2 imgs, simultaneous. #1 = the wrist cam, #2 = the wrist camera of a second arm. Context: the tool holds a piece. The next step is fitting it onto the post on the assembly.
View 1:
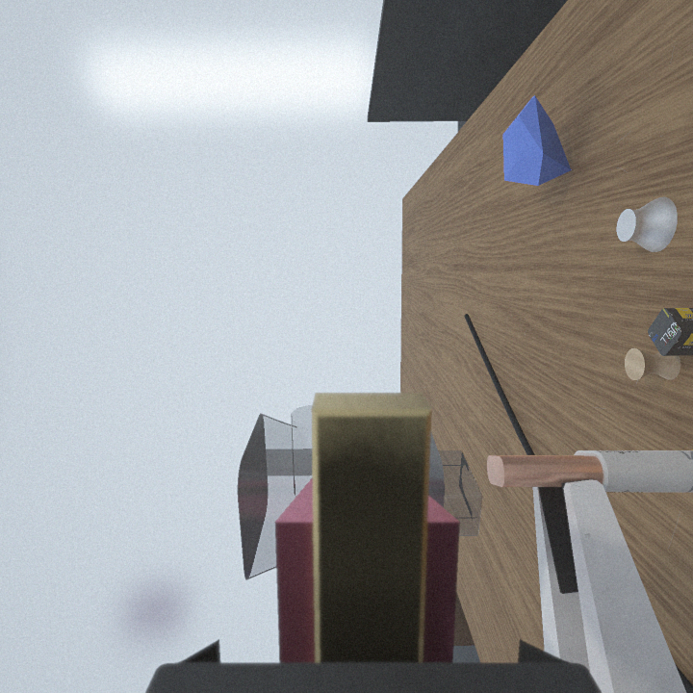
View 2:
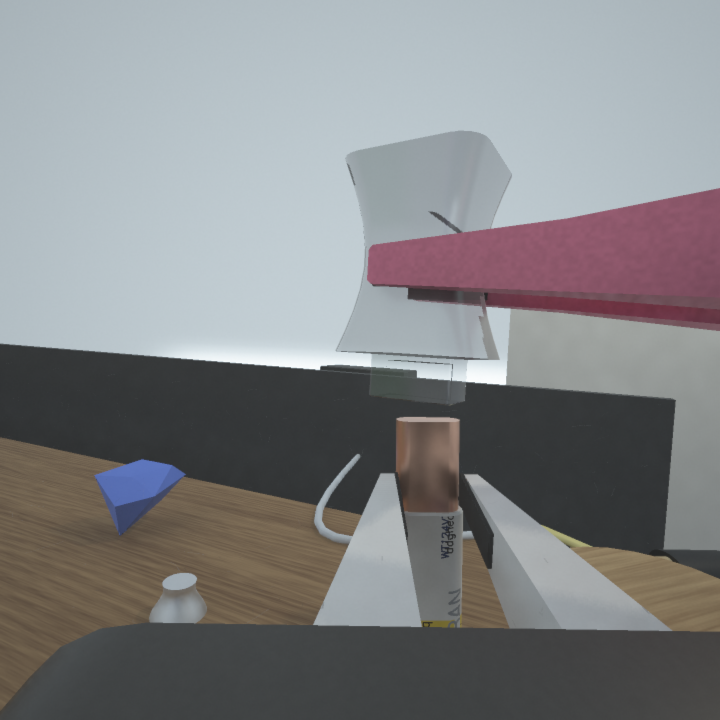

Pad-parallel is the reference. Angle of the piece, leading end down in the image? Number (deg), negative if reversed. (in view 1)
0
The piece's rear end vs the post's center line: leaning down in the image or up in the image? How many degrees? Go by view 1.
0°
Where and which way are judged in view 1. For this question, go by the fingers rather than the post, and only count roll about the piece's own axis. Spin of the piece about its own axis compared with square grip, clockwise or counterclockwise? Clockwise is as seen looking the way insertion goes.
clockwise
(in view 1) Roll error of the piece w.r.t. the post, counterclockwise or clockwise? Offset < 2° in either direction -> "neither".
clockwise
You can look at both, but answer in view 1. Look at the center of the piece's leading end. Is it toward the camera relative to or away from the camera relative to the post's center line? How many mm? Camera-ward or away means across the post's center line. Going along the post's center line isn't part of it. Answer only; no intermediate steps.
4.2 mm away
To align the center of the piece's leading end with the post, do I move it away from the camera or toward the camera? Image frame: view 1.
toward
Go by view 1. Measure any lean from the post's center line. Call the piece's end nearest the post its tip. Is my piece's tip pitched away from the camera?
Yes.
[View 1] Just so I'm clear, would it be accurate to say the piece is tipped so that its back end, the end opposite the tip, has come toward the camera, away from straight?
Yes
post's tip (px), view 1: (495, 470)
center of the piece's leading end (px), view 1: (469, 490)
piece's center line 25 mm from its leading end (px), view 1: (380, 490)
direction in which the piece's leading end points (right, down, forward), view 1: [1.00, 0.00, 0.00]
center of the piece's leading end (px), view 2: (416, 398)
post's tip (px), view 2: (427, 419)
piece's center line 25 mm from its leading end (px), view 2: (422, 304)
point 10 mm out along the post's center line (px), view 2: (428, 383)
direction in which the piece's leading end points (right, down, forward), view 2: [-0.06, 1.00, 0.04]
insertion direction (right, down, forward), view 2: [-0.01, 1.00, 0.04]
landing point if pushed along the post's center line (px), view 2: (416, 423)
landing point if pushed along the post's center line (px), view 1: (492, 490)
